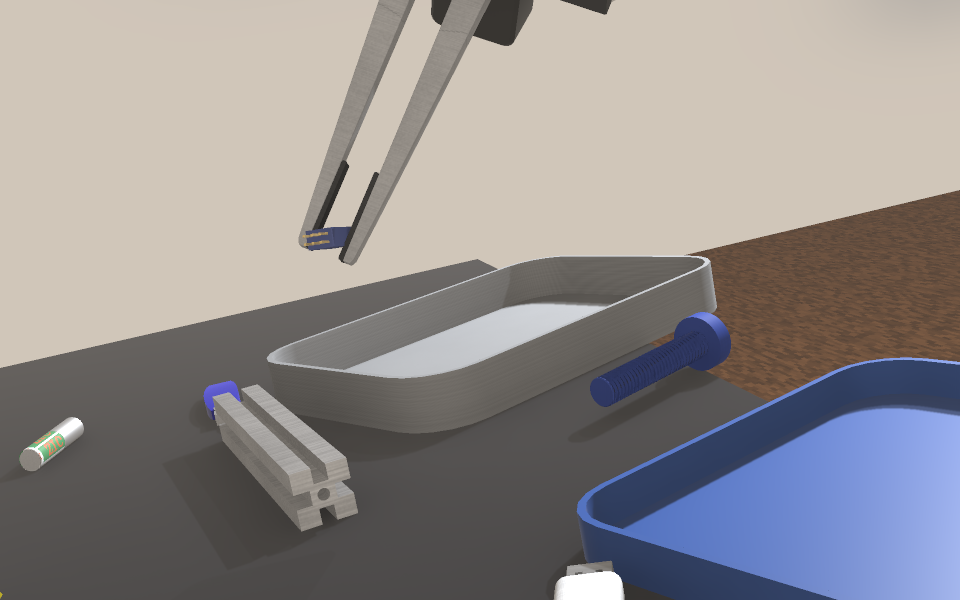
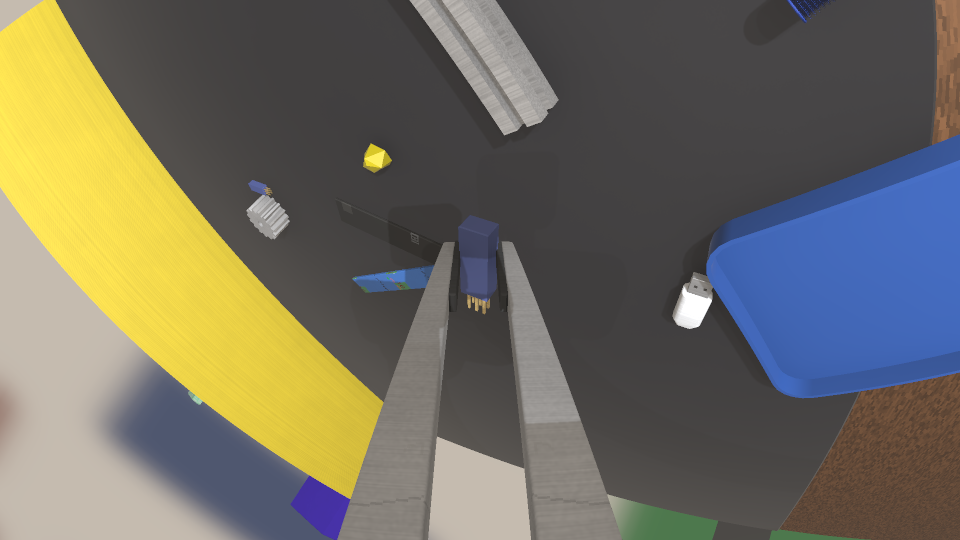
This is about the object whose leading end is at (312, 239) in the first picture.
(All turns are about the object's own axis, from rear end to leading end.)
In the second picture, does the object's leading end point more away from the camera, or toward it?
Away
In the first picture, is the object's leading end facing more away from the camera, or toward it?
Toward
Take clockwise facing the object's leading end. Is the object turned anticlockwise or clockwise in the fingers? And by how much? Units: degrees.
Anticlockwise, 28.4°
